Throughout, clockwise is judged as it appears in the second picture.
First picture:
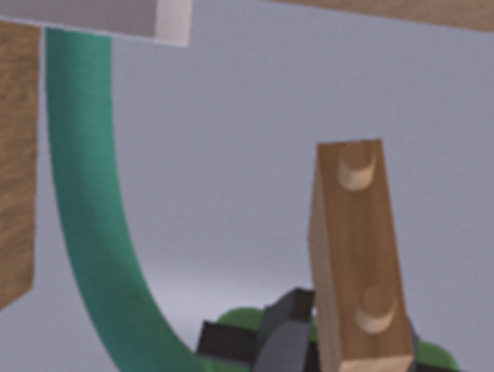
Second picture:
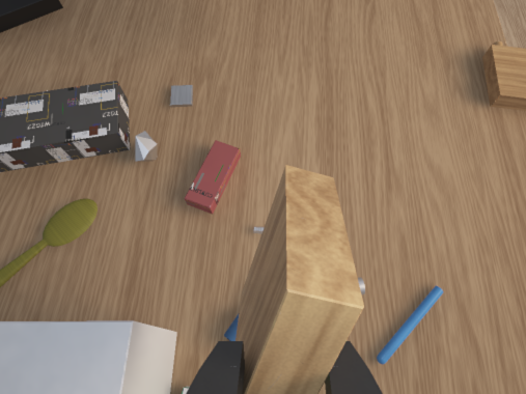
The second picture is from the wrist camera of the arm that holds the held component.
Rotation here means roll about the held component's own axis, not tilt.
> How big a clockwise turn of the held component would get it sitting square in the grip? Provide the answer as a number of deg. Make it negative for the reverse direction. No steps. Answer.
-17.0
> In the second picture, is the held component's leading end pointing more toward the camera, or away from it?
away
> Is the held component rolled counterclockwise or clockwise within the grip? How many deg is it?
17.0 degrees clockwise
